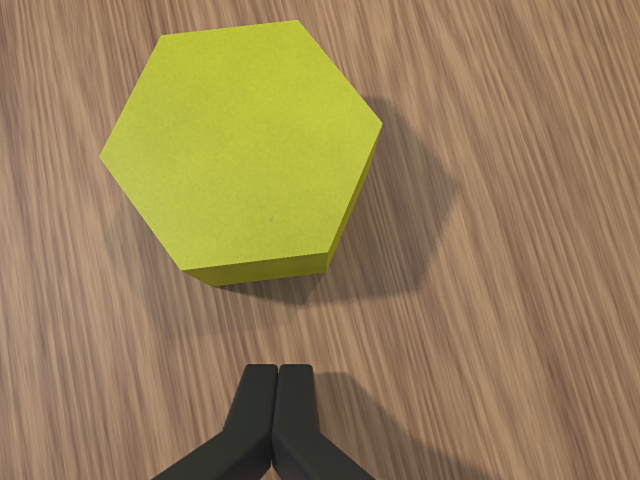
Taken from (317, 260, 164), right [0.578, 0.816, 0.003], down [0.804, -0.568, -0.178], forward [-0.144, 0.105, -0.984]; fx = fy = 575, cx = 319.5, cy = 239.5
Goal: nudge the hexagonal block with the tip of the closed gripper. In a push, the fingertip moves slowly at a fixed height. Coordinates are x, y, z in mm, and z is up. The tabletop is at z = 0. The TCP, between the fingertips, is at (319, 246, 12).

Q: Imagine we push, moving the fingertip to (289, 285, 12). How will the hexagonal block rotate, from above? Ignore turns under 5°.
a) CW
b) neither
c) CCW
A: c

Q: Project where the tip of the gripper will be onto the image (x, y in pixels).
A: (335, 203)

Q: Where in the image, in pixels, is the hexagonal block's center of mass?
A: (250, 164)

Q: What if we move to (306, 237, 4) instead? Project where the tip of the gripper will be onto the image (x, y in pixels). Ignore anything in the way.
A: (227, 360)

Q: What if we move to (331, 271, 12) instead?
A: (384, 361)

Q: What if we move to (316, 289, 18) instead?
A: (408, 274)
